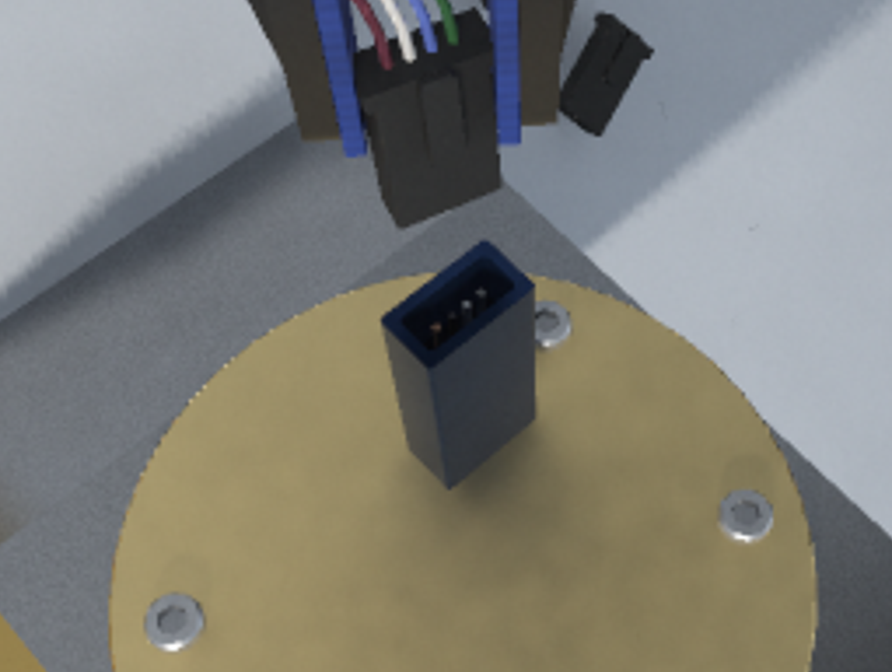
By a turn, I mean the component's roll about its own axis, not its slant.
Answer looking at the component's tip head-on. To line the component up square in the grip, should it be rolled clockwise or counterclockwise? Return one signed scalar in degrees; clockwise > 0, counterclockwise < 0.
-21
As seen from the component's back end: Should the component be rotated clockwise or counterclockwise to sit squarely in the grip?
clockwise
